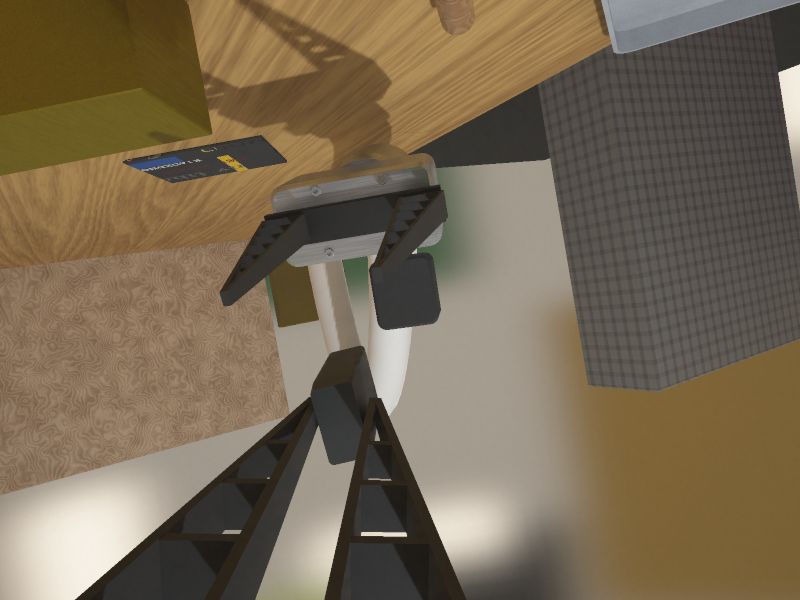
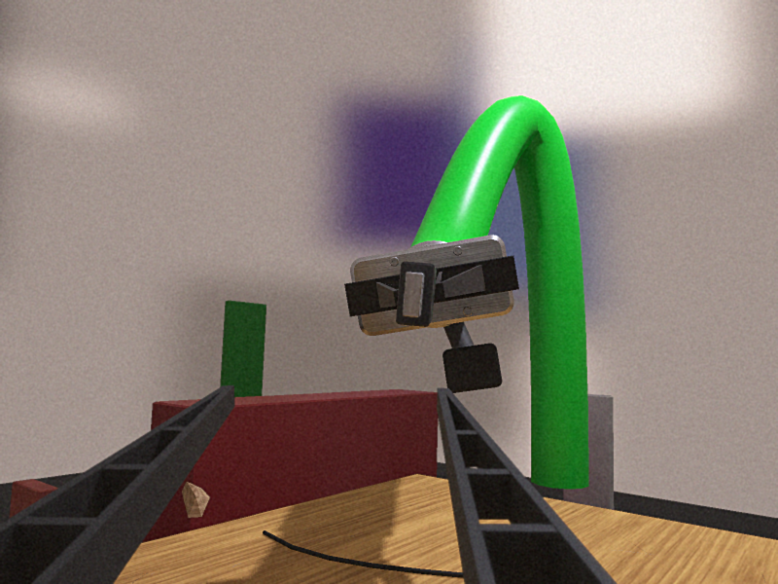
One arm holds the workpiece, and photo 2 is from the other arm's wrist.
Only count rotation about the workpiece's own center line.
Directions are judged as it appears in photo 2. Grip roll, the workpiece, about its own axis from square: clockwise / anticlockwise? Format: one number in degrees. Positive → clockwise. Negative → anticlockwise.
14

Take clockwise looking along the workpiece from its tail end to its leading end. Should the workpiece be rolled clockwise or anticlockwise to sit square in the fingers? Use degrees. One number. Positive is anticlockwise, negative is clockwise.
-14

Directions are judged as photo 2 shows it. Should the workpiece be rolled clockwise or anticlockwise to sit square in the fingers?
Anticlockwise
